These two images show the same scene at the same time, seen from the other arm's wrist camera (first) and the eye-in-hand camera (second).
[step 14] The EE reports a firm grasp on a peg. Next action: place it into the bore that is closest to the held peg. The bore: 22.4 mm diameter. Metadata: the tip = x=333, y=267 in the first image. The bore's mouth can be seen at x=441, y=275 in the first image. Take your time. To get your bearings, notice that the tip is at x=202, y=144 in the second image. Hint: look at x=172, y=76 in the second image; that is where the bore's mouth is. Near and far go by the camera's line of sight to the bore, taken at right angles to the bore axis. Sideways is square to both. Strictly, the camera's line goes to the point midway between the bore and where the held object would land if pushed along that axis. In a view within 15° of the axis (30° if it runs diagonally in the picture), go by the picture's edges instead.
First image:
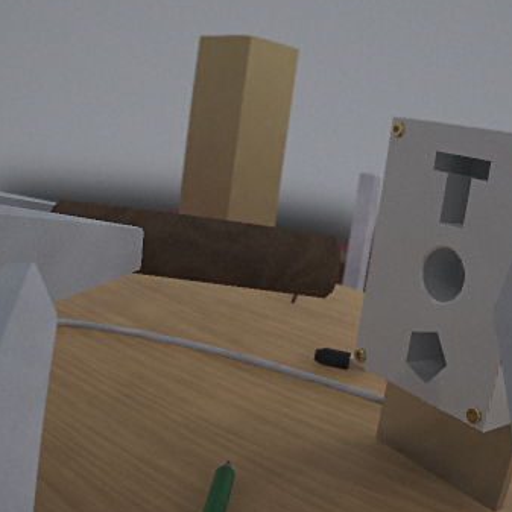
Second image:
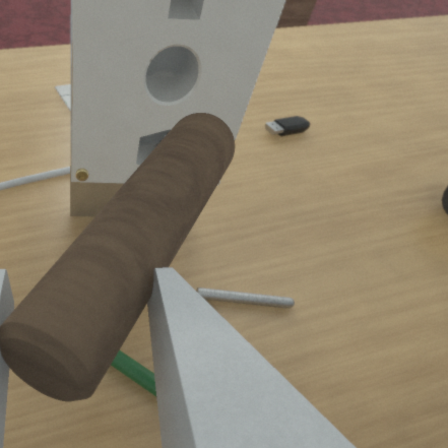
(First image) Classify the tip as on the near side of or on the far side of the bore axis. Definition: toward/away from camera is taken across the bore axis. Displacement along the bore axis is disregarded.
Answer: Near side
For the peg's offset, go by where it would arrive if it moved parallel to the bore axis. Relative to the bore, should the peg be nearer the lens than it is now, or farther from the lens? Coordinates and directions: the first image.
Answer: Farther
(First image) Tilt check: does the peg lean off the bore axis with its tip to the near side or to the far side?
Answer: Near side
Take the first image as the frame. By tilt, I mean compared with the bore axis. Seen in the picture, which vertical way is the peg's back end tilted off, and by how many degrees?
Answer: Up, 9°
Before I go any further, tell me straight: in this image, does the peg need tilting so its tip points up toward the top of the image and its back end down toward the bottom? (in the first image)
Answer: Yes
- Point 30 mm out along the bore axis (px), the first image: x=390, y=276
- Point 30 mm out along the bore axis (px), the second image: x=184, y=111
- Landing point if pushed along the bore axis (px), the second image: x=174, y=67
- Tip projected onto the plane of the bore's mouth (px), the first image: x=443, y=266
